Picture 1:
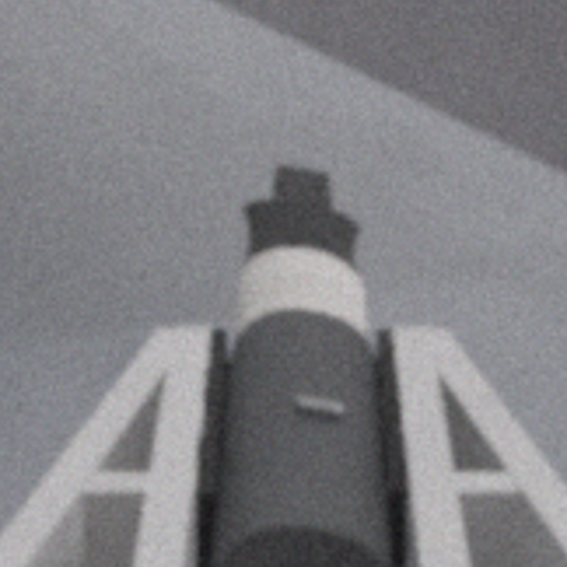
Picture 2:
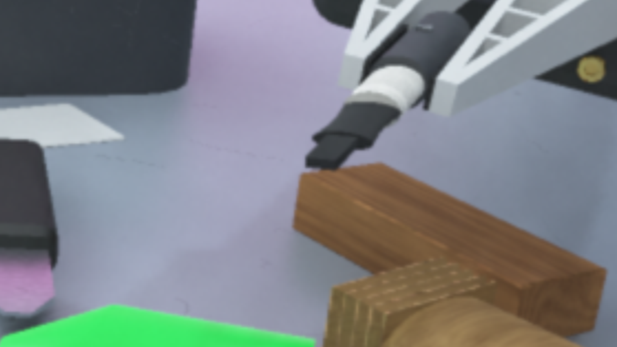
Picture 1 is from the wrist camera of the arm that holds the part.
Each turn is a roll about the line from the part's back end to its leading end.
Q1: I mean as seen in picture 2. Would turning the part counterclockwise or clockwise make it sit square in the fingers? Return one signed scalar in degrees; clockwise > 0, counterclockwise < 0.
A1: 11

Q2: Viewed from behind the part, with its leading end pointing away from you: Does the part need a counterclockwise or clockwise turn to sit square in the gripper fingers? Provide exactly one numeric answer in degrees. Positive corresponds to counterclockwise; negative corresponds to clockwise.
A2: 11

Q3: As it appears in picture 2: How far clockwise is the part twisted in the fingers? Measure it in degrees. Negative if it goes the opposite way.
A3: -11
